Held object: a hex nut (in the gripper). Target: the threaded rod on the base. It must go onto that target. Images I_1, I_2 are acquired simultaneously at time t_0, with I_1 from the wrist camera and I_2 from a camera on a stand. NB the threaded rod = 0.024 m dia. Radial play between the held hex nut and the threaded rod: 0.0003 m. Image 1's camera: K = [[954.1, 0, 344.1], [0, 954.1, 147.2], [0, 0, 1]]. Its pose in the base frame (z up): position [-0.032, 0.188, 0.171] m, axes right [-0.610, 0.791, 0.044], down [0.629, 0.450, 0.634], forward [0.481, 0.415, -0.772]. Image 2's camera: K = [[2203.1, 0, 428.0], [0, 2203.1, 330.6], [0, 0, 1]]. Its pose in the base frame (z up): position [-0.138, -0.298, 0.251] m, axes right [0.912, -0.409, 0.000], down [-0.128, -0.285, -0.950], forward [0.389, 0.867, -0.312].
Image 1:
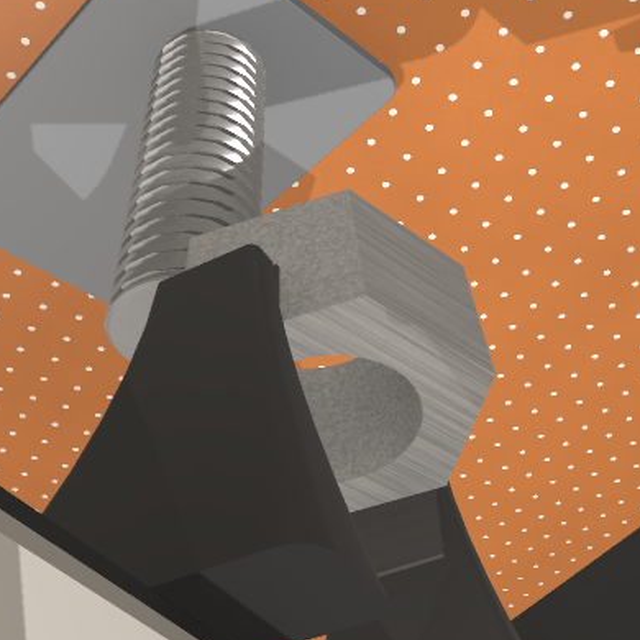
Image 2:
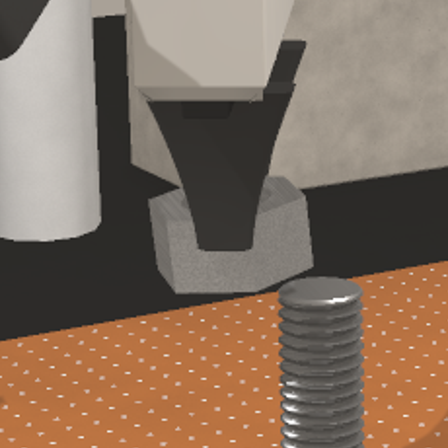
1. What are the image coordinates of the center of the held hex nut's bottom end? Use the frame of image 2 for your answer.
[235, 269]
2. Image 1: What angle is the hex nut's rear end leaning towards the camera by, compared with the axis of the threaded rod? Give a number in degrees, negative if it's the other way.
+4.7
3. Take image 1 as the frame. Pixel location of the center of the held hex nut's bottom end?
[314, 309]
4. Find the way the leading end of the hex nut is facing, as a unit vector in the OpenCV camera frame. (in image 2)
[0.08, 0.93, 0.35]
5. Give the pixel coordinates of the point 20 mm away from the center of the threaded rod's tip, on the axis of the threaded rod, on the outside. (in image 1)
[168, 446]
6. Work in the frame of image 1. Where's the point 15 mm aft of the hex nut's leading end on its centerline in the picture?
[322, 390]
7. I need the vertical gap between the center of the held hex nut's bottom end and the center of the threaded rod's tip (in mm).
5 mm
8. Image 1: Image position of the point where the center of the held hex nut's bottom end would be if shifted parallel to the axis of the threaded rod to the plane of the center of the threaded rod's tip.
[313, 281]
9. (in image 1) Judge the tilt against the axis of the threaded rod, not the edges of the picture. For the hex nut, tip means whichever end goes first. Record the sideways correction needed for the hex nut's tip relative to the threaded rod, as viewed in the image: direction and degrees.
Right, 2.7°
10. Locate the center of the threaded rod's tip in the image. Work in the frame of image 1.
[180, 332]
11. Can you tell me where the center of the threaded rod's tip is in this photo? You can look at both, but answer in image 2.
[320, 288]
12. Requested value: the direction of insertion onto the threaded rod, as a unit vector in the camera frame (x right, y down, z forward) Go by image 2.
[0.00, 0.95, 0.31]
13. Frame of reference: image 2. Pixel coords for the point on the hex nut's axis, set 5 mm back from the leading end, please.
[233, 251]
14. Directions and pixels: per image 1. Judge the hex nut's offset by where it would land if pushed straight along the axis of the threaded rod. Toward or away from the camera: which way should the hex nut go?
Away from the camera
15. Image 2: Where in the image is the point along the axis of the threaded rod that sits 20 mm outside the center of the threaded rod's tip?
[319, 218]
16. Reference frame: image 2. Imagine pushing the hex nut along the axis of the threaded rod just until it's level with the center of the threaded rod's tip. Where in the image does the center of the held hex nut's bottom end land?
[235, 287]
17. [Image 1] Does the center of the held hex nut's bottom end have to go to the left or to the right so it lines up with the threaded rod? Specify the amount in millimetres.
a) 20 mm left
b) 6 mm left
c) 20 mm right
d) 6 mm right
a
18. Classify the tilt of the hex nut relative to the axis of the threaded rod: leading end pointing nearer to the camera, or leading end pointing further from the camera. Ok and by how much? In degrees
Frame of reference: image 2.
Further, 2.0 degrees
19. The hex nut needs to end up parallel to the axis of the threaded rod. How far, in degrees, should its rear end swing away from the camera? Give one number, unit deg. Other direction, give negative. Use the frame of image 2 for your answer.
+2.0
